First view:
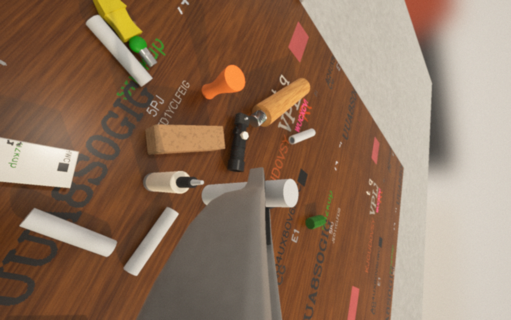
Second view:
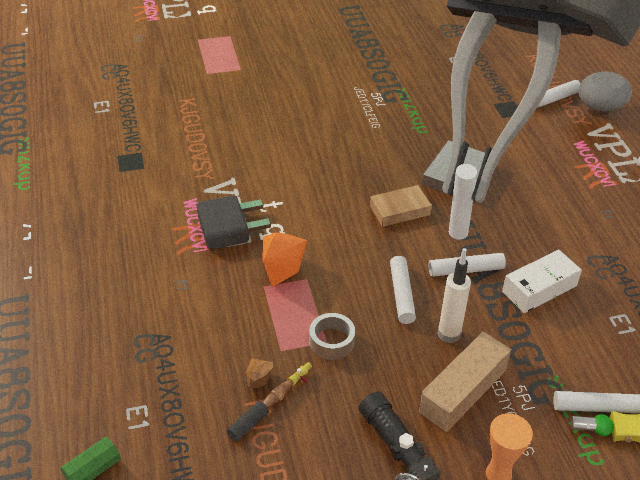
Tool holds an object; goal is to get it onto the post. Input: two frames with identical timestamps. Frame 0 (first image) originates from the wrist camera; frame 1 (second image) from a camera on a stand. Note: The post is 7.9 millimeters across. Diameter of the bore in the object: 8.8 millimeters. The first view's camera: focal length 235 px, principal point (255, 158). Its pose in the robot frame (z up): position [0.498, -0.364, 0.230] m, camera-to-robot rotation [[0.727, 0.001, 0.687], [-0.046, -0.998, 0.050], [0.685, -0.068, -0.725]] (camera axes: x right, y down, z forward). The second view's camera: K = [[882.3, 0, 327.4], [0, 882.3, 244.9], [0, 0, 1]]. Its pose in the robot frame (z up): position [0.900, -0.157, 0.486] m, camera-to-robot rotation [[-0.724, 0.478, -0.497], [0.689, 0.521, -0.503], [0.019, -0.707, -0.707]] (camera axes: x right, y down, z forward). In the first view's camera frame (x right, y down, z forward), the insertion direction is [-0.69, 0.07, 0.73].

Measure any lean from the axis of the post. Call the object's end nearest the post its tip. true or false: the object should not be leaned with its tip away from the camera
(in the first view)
false
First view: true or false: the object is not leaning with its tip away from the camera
true
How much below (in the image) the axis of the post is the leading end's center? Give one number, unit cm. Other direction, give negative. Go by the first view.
0.72
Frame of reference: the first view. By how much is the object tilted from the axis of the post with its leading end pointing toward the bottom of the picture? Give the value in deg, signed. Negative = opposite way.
4
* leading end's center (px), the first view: (209, 195)
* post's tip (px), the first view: (202, 182)
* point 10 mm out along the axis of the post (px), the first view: (211, 182)
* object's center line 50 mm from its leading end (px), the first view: (283, 193)
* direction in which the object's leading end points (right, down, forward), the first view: [-0.76, 0.12, 0.64]
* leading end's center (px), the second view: (458, 232)
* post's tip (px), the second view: (464, 249)
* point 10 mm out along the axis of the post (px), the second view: (466, 238)
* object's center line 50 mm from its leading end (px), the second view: (465, 176)
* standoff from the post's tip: 0.92 cm
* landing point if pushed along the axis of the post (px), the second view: (456, 243)
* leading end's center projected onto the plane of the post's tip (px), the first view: (201, 194)
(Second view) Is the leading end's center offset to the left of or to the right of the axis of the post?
left
